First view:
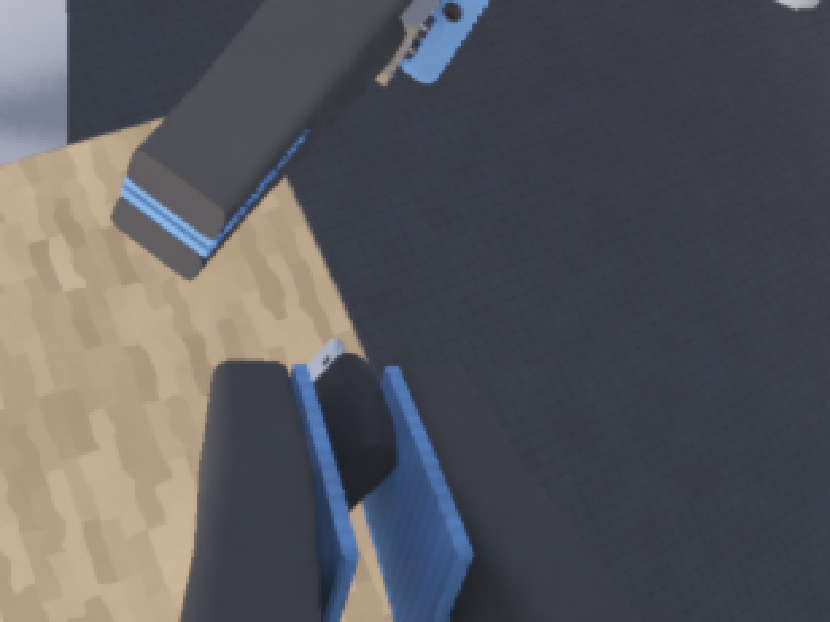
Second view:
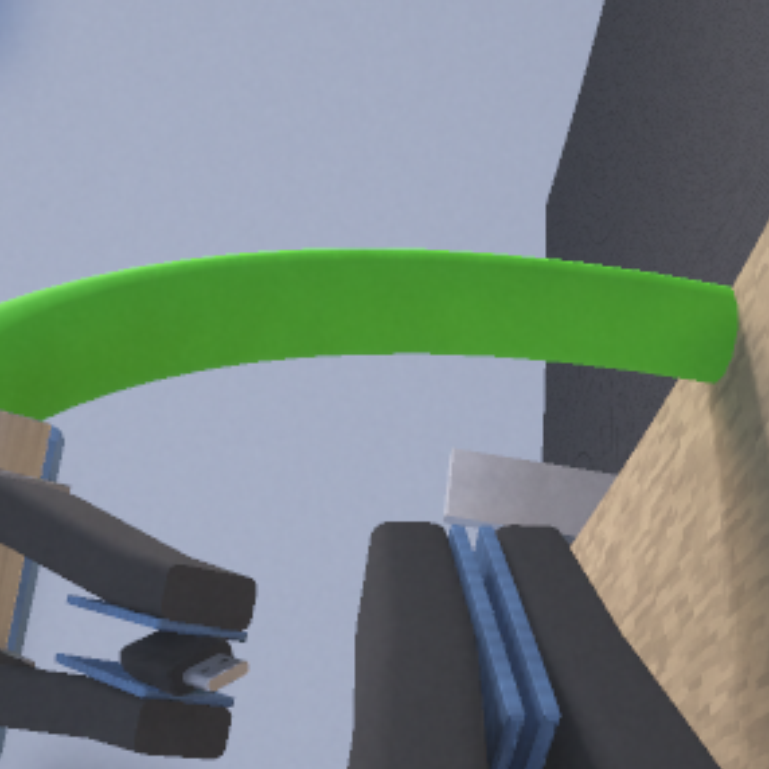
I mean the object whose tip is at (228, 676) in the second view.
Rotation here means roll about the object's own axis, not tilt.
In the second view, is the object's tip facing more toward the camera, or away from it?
toward
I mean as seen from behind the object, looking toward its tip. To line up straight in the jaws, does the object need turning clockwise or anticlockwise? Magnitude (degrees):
31.4° anticlockwise
